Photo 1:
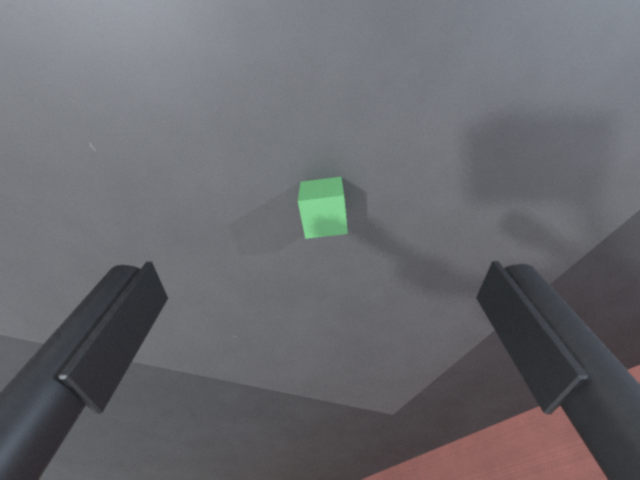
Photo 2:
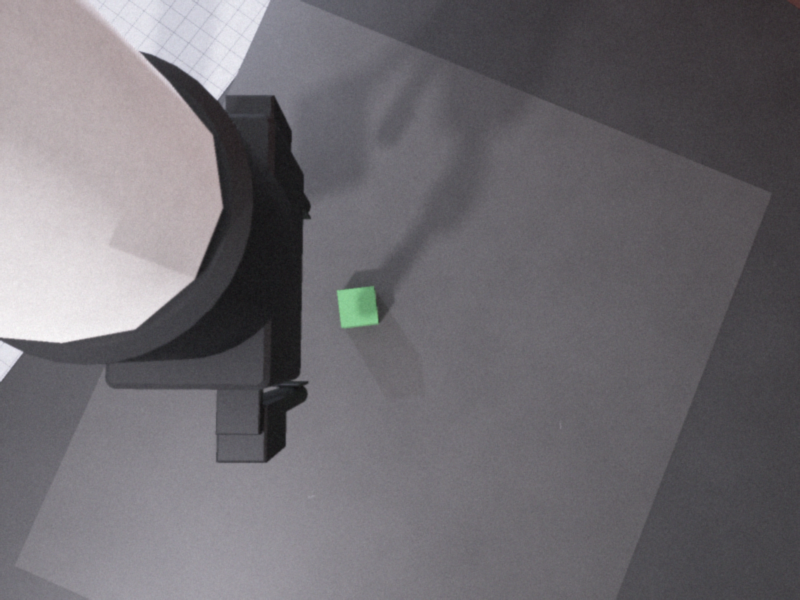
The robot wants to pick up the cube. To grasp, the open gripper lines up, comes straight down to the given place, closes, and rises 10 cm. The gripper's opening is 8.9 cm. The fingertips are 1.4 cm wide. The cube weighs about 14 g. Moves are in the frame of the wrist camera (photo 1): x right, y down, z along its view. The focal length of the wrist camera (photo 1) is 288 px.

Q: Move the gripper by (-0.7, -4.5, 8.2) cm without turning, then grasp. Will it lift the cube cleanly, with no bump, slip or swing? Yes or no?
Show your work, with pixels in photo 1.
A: Open fingertips: (229, 180) and (388, 179)
Their height above the table: 1.2 cm
Way in: clear.
The fingers overlap it by 1.3 cm from their tips.
They meet a corner or a slope.
That's too steep for friction to hold.
Answer: No
